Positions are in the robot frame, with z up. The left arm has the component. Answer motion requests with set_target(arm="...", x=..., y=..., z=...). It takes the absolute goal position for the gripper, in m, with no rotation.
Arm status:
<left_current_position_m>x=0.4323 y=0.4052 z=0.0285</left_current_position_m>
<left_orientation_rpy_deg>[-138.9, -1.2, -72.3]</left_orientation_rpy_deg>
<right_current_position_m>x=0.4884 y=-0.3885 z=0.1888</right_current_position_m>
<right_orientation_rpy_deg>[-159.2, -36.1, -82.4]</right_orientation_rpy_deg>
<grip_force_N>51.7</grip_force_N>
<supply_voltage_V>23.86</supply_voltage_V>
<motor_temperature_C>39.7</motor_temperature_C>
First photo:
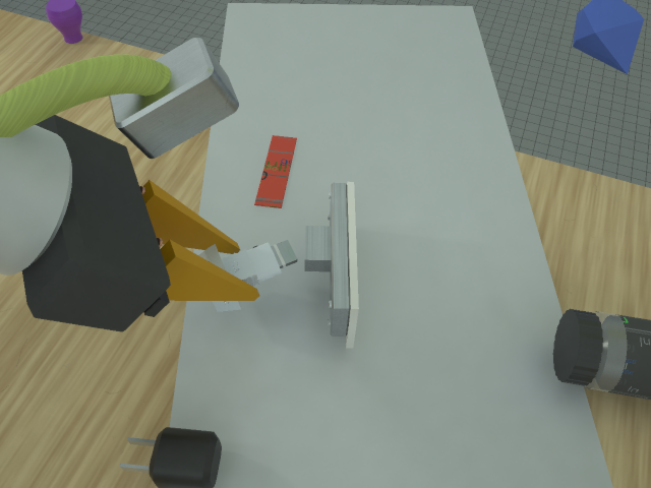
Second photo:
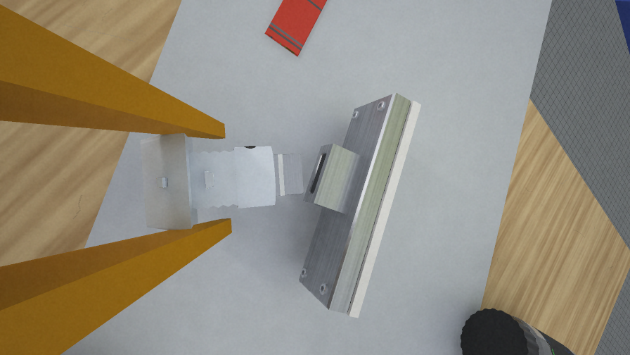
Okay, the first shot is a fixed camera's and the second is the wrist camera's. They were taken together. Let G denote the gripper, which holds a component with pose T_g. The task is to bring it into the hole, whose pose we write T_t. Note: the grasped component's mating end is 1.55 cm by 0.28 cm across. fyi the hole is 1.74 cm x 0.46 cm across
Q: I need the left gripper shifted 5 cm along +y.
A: set_target(arm="left", x=0.4323, y=0.4552, z=0.0285)
